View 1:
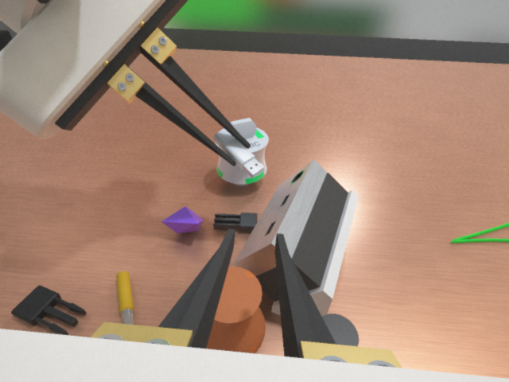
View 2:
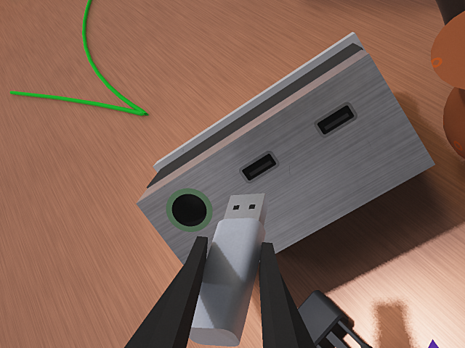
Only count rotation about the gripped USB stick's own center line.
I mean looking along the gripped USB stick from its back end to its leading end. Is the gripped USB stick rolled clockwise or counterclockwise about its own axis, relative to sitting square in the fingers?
Counterclockwise

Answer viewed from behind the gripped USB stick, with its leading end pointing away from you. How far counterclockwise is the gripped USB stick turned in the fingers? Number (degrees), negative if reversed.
22
